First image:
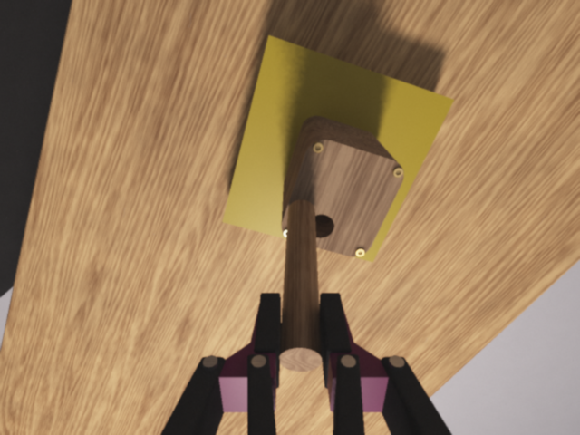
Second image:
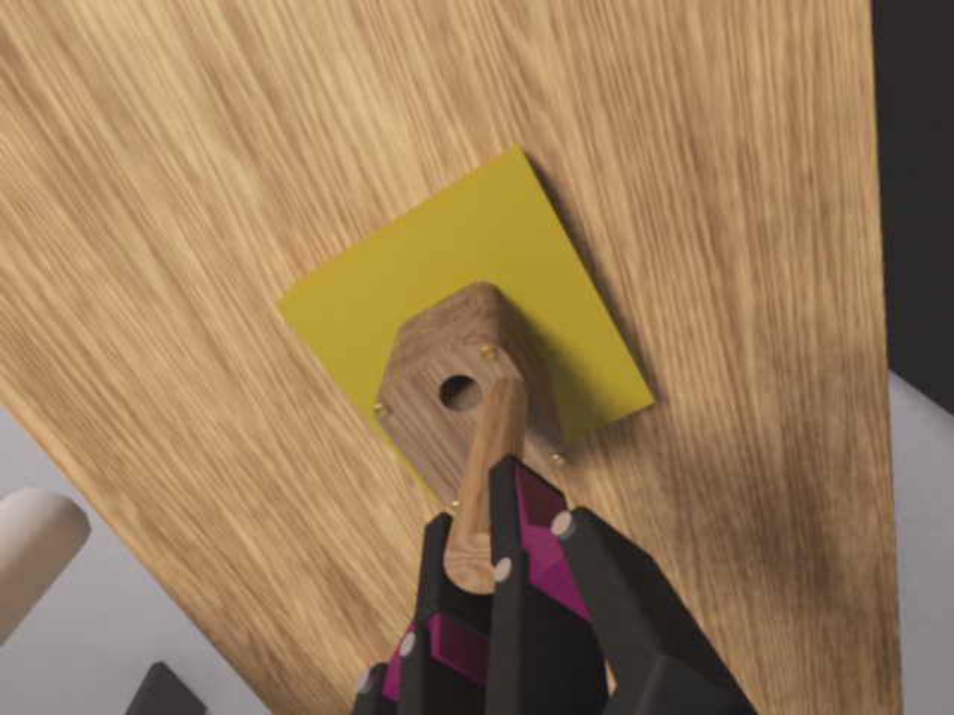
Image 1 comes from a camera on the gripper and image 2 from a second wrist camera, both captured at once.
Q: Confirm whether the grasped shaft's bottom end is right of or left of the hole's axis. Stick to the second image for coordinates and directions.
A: right
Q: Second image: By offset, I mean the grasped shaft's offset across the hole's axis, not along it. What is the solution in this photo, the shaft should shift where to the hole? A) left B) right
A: A
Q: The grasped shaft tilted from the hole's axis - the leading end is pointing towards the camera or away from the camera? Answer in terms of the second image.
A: away
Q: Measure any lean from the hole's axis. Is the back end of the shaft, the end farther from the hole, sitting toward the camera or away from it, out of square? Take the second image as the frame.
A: Toward the camera
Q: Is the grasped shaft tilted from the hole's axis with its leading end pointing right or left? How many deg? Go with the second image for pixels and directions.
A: right, 6 degrees
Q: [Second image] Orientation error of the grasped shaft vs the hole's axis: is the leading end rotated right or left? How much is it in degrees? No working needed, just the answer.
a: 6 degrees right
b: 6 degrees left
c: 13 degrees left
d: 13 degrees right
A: a
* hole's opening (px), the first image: (320, 226)
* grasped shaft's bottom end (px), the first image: (301, 210)
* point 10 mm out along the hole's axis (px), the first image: (322, 234)
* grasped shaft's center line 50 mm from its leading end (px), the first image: (301, 272)
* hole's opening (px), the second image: (460, 393)
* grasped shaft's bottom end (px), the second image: (506, 396)
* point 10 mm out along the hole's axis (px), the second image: (459, 407)
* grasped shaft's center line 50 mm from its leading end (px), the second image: (495, 462)
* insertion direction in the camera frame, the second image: [0.00, -0.45, 0.89]
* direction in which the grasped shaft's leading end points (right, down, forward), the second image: [0.11, -0.32, 0.94]
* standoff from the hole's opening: 3.5 mm
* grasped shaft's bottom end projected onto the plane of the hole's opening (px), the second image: (505, 392)
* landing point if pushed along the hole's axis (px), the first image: (301, 208)
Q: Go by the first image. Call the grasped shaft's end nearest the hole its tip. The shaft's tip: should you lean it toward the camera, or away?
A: away
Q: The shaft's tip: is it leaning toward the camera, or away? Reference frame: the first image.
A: toward
